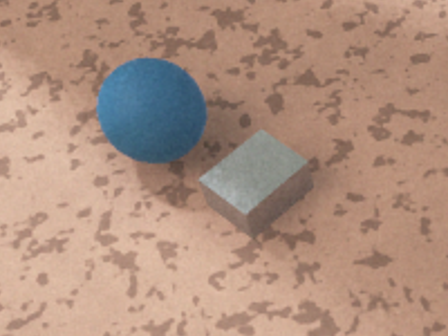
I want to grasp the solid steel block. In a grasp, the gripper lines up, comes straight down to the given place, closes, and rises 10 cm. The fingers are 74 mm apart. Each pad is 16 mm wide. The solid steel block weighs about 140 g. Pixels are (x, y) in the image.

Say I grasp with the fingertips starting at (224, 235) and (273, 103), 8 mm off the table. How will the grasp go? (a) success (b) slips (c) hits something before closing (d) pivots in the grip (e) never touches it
a
